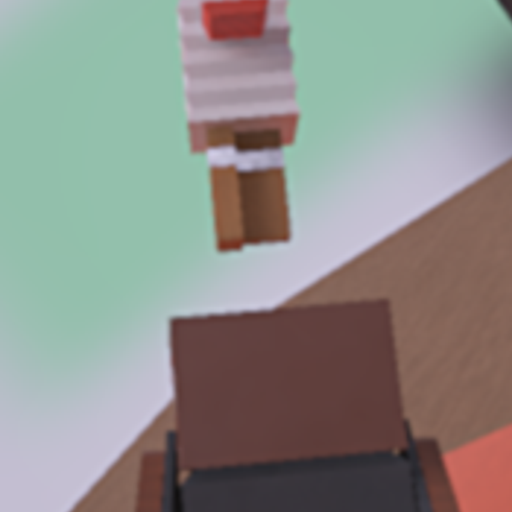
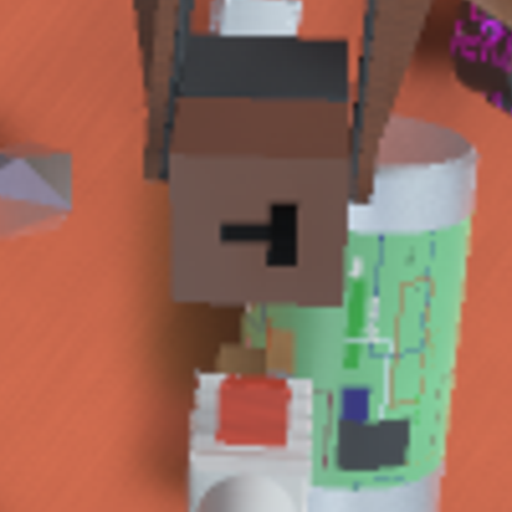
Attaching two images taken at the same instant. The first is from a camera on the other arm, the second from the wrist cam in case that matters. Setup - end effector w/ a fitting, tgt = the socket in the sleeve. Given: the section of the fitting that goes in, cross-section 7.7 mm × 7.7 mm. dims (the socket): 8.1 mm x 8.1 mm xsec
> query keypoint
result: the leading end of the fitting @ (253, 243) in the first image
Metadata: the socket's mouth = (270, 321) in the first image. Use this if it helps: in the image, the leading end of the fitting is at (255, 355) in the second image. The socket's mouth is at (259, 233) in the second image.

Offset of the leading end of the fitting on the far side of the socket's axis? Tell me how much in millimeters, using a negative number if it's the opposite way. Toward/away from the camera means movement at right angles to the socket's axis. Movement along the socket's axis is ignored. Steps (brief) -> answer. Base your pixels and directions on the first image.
The first image: tip at (253, 243), socket at (270, 321)
The second image: tip at (255, 355), socket at (259, 233)
Let g be the gap along the axis, d the offset away from the first image's camera, and s the offset to the right in the first image
s ≈ -0.9 mm
In the first image it looks 7.9 mm out along the axis: 0.99 g - 0.12 d = 7.9
In the second image it looks 12.8 mm out along the axis: 0.55 g + 0.83 d - 0.04 s = 12.8
Solving: g = 9.1 mm, d = 9.3 mm
Final answer: 9.3
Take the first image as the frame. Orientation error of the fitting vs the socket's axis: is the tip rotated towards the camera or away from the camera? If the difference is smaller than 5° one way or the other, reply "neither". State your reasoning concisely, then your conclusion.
Tip at (253, 243)
20 mm back along its center line: (235, 56)
If it were straight, that would be at (235, 56)
The difference has a component of 0.0 px away from the camera
At about 3.09 px/mm, that's 0.0 / 3.09 = 0.0 mm
Its back end leans asin(0.0 / 20) = 0° that way
Final answer: neither
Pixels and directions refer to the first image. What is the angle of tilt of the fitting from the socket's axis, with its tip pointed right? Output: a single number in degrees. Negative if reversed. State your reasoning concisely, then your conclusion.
Tip at (253, 243)
20 mm back along its center line: (235, 56)
If it were straight, that would be at (235, 56)
The difference has a component of 0.0 px right
At about 9.55 px/mm, that's 0.0 / 9.55 = 0.0 mm
Its back end leans asin(0.0 / 20) = 0° that way
Final answer: 0
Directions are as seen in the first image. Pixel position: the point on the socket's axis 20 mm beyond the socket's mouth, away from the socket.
(250, 113)
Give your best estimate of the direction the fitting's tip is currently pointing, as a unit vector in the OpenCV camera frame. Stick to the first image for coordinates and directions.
[0.09, 0.96, -0.25]
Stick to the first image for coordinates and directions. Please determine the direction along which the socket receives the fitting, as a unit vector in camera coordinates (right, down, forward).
[0.09, 0.96, -0.25]
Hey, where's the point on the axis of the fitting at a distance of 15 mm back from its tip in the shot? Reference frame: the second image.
(250, 449)
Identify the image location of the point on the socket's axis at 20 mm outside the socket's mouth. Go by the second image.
(252, 347)
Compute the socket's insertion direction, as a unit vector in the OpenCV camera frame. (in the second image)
[0.00, -0.59, 0.81]
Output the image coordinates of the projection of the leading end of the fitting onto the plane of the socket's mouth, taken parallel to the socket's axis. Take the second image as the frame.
(258, 304)
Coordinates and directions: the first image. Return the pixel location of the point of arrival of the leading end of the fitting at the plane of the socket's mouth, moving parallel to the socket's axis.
(262, 333)
